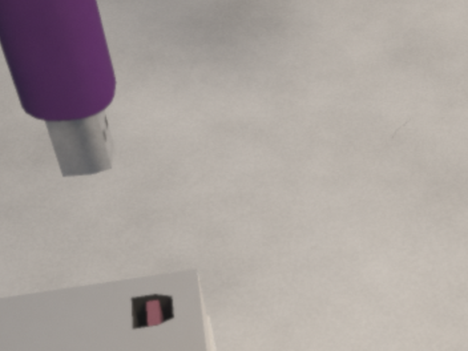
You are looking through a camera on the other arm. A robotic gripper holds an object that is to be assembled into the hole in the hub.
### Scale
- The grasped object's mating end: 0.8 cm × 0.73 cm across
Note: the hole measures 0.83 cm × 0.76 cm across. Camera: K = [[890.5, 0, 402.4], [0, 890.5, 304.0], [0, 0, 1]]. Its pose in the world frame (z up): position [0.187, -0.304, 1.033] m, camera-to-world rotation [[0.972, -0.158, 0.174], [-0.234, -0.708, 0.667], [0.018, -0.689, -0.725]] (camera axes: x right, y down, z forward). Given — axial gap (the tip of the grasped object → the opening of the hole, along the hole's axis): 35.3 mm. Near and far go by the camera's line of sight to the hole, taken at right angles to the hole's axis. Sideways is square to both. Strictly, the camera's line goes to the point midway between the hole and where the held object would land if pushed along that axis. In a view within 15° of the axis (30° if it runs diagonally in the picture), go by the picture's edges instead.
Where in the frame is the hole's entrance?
(152, 309)

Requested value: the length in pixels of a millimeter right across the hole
5.5

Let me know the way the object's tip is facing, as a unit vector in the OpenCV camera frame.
[-0.02, 0.69, 0.72]

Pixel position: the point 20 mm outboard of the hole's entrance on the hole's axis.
(130, 230)

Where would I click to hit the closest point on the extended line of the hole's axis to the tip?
(111, 157)

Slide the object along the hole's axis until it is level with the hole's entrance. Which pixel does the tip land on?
(134, 312)

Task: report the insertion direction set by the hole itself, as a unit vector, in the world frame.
[0.00, 0.00, -1.00]

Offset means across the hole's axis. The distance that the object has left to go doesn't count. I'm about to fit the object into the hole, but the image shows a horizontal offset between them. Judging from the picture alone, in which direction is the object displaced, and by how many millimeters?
Left, 3.3 mm.

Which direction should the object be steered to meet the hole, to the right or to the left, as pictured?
It should be steered to the right.

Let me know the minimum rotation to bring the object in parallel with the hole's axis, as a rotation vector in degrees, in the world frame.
[0, 0, 0]

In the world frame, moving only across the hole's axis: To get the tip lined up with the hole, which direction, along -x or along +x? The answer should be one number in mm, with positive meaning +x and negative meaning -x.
3.3
